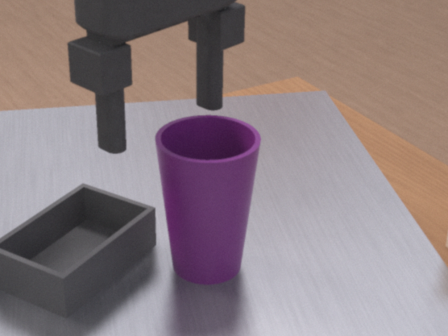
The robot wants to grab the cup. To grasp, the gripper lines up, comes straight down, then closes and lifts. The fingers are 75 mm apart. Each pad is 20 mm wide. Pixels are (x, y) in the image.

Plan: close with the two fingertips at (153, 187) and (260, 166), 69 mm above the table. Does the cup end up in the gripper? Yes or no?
Yes
